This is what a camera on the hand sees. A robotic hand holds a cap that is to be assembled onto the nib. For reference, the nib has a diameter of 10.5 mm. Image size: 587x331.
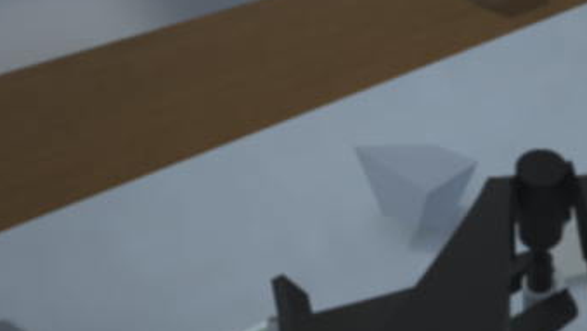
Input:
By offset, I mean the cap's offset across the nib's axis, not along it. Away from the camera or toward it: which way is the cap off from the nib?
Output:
toward
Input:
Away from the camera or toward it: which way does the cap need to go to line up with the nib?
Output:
away
